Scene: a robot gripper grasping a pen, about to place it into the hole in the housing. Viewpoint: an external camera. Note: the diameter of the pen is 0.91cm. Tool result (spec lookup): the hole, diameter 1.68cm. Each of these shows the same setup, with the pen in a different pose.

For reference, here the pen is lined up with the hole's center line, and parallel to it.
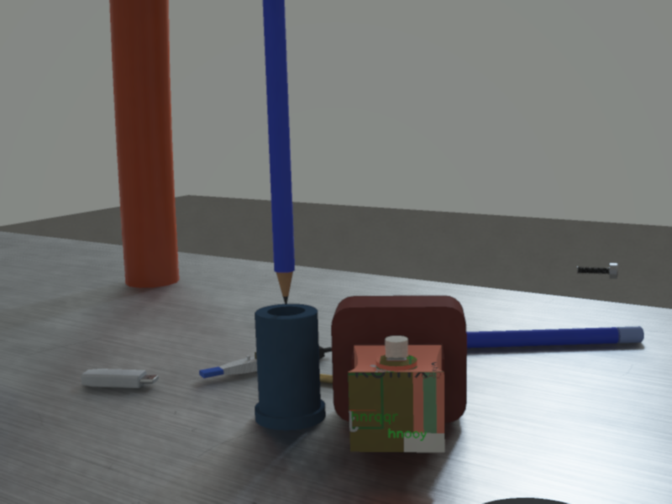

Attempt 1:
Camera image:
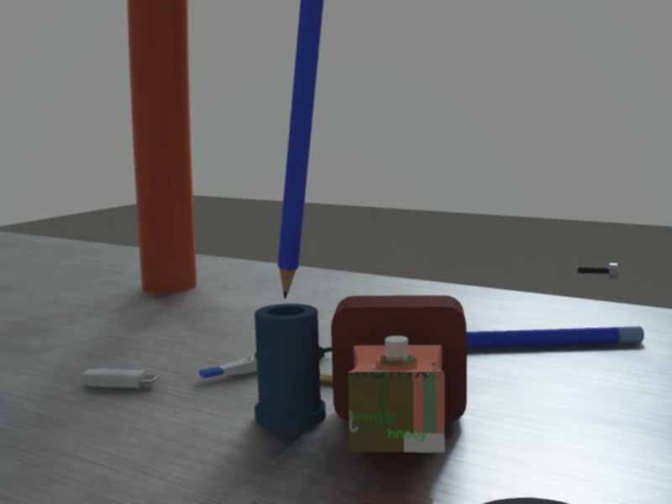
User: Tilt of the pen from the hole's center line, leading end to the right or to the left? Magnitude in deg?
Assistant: left, 7 degrees

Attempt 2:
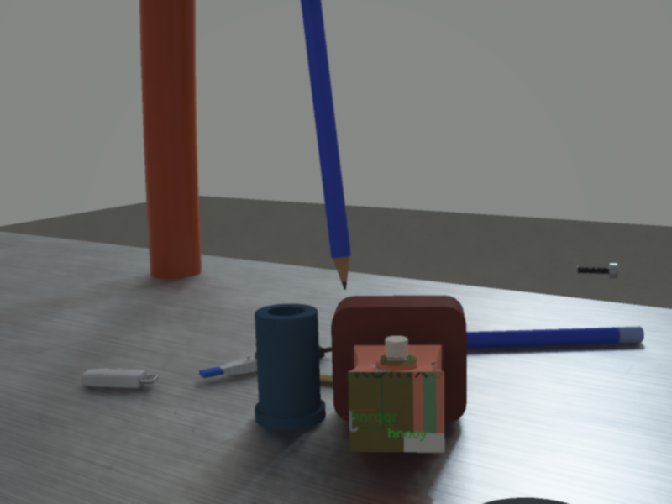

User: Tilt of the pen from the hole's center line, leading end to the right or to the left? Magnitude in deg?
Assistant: right, 5 degrees

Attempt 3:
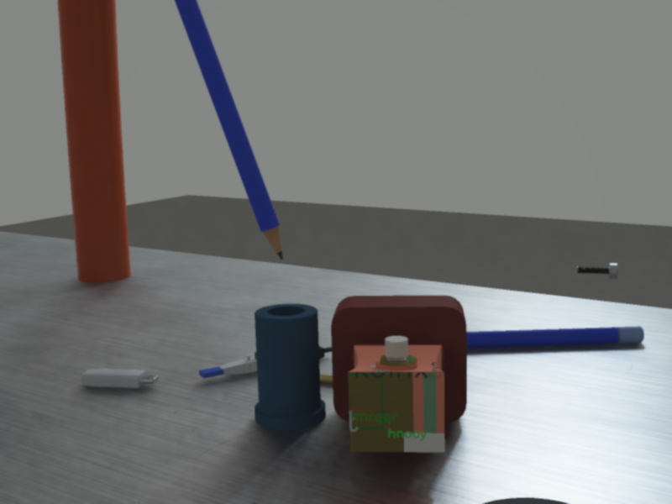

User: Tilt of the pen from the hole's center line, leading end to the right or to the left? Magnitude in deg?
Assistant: right, 18 degrees

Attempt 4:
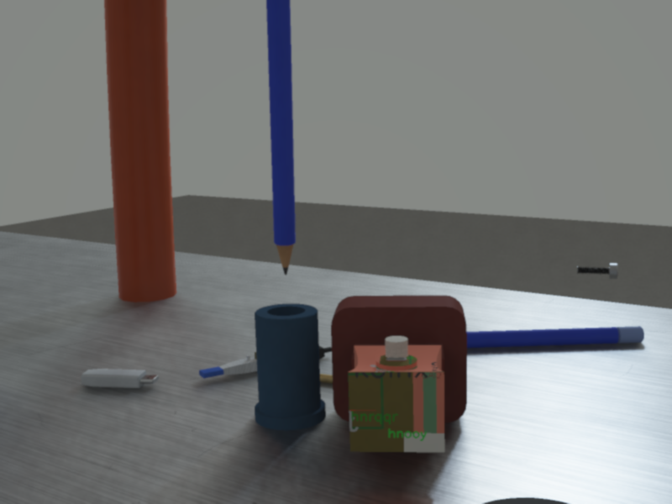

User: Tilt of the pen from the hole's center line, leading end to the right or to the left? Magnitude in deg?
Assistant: left, 1 degree

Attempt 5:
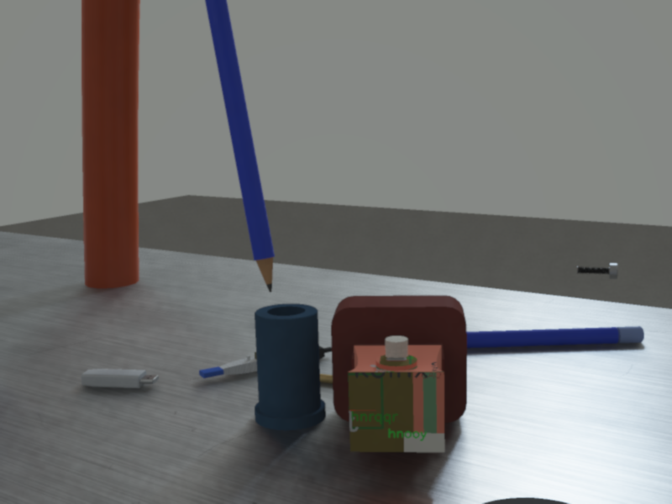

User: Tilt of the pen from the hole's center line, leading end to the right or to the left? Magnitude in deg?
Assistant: right, 8 degrees
